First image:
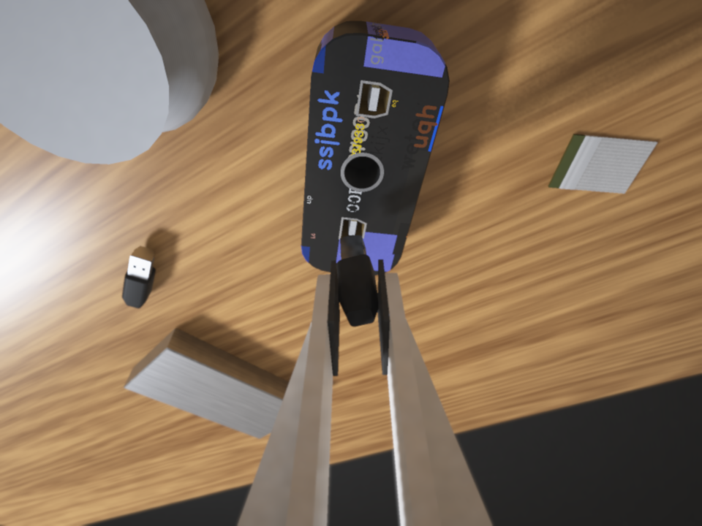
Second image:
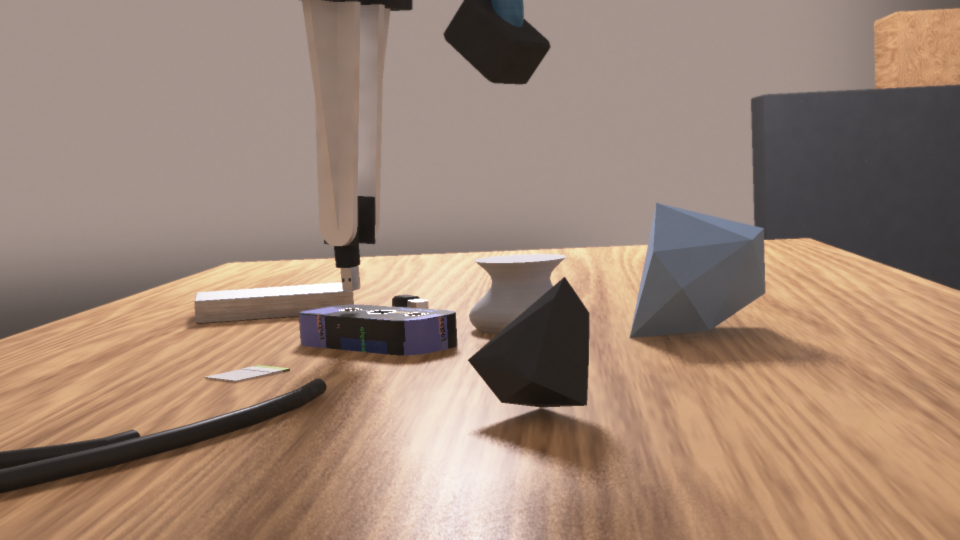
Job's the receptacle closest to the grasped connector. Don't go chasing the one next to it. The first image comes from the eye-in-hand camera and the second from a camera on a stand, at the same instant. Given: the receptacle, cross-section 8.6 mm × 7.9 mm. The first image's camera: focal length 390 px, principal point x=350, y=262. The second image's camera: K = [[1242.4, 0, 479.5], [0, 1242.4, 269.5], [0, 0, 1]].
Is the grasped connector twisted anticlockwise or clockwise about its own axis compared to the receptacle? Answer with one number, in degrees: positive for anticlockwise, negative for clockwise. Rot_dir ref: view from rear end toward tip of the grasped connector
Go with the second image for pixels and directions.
23
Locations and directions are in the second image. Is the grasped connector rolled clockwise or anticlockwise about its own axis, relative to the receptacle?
anticlockwise
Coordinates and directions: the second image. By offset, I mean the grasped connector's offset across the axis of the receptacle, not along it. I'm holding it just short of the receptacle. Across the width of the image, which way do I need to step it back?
To the left.
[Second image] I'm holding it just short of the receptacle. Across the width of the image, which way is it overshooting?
To the right.
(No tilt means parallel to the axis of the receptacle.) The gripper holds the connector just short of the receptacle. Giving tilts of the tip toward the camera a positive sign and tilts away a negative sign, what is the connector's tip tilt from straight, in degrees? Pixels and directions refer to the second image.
-2°
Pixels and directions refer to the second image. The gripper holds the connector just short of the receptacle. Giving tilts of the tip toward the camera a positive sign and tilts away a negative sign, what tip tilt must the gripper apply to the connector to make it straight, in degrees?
+2°
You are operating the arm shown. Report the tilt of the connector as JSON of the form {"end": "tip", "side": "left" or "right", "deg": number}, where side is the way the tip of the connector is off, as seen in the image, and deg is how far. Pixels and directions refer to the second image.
{"end": "tip", "side": "right", "deg": 2}
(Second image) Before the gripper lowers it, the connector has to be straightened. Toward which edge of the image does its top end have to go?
Right
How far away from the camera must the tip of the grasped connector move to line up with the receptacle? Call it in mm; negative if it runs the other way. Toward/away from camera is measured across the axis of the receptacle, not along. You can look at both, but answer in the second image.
1.1
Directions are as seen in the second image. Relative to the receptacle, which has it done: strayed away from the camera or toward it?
toward
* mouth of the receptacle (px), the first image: x=352, y=229
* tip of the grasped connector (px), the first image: x=353, y=243
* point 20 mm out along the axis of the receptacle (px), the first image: x=353, y=266
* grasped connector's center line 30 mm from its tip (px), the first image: x=359, y=309
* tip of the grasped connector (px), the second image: x=350, y=290
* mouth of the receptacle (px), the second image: x=349, y=309
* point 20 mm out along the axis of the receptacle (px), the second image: x=347, y=270
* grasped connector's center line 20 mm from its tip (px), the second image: x=346, y=250
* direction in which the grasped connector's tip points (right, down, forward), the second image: [0.08, 0.99, 0.13]
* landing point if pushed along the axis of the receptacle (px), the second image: x=351, y=309
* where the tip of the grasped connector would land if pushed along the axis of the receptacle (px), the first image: x=353, y=226
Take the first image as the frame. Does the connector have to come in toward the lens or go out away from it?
out
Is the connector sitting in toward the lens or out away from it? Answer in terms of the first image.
in
